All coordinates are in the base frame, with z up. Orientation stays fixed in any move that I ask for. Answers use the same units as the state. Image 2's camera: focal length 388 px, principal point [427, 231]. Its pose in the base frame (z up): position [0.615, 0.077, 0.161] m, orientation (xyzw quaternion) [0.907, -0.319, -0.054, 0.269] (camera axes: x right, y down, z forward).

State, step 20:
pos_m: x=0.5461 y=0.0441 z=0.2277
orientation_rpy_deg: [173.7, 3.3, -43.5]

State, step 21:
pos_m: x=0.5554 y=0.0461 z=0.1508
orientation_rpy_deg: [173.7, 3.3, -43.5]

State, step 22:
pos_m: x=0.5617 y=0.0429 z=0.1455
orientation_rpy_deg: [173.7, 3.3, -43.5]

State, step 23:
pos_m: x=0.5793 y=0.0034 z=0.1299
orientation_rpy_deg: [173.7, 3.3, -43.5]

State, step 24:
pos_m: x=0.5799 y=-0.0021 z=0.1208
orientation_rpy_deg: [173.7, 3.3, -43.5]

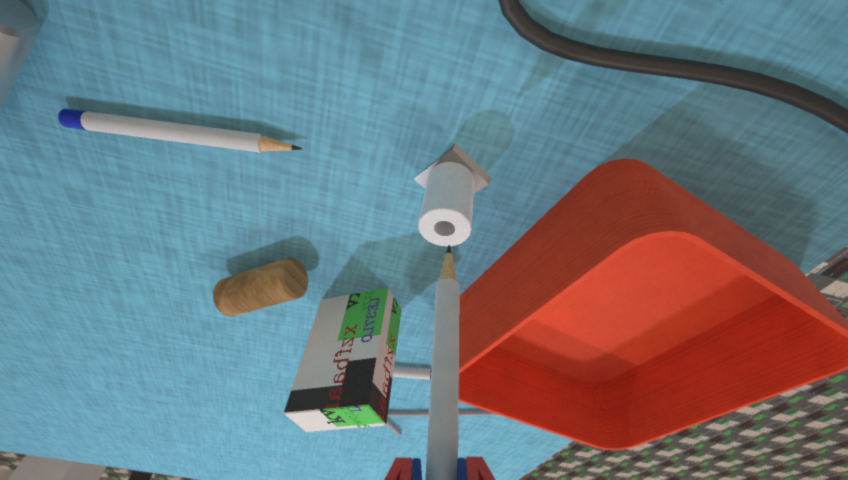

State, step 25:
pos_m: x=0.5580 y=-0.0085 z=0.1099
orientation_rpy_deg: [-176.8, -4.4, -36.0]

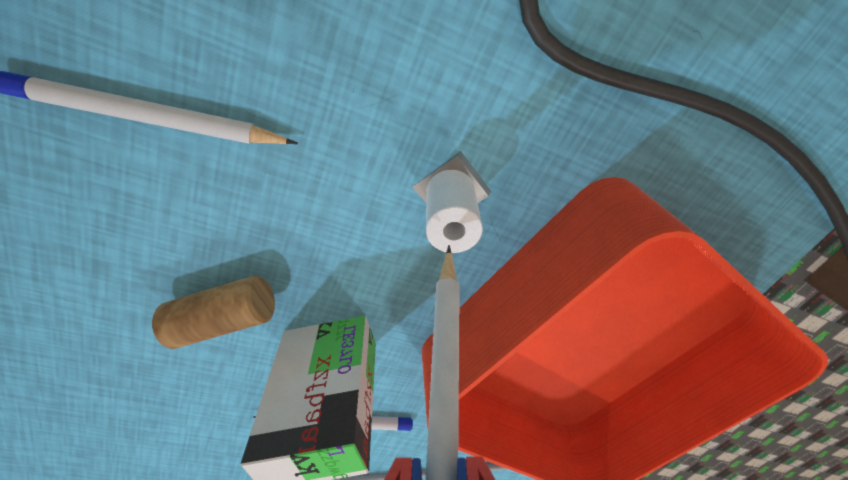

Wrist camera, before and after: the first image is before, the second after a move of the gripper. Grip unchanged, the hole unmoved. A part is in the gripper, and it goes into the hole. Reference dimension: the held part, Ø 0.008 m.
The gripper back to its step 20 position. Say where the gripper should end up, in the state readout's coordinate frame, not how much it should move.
x=0.5461 y=0.0441 z=0.2277

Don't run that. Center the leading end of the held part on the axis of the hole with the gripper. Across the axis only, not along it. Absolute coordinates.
x=0.5606 y=-0.0089 z=0.1101
